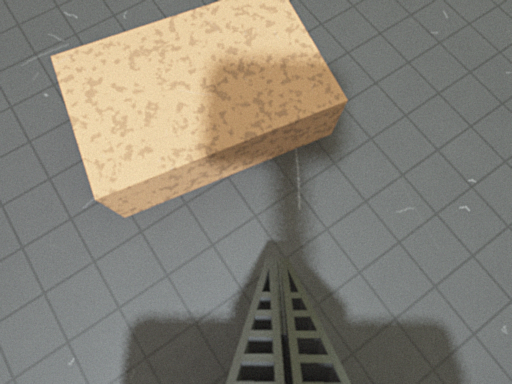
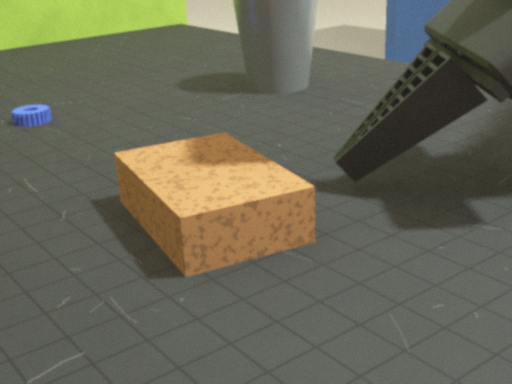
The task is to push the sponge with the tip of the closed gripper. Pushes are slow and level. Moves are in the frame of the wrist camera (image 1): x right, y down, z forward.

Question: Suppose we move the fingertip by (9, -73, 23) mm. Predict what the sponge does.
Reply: It slides, and turns counterclockwise by about 20° (seen from above).

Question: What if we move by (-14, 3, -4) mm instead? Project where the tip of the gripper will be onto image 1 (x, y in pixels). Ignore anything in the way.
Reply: (242, 284)

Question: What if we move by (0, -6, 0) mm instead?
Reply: (276, 259)
